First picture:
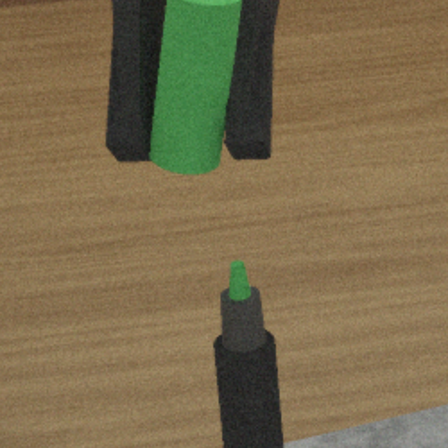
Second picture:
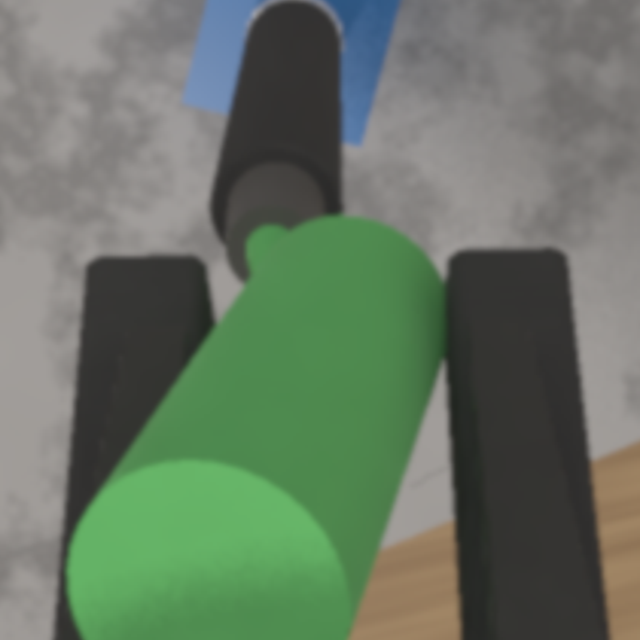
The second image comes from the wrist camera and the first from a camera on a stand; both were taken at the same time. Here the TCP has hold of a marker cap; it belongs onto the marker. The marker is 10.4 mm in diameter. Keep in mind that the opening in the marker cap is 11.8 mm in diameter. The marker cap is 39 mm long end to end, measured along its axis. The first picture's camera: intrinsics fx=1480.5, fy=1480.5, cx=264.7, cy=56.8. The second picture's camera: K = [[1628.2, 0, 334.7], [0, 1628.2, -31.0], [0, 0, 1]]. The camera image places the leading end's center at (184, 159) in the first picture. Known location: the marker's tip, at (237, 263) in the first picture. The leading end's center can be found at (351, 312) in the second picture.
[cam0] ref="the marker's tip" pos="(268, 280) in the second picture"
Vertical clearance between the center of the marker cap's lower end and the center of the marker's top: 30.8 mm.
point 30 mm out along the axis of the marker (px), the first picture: (226, 143)
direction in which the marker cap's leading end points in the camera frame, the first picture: [-0.13, 0.92, 0.37]
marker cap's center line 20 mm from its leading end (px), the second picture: (289, 433)
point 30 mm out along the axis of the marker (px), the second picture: (253, 428)
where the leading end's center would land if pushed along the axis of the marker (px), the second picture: (348, 181)
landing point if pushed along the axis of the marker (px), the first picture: (197, 284)

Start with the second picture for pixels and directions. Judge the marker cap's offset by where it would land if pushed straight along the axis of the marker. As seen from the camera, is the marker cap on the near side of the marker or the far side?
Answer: near

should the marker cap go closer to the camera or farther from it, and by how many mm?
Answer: farther from the camera, 10 mm

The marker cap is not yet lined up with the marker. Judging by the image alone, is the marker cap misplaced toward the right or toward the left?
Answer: Toward the right

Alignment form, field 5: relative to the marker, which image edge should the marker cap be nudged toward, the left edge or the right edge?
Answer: Left edge

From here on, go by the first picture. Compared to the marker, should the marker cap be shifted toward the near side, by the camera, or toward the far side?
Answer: Toward the far side, 8 mm.

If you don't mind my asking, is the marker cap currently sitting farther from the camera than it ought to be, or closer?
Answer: closer
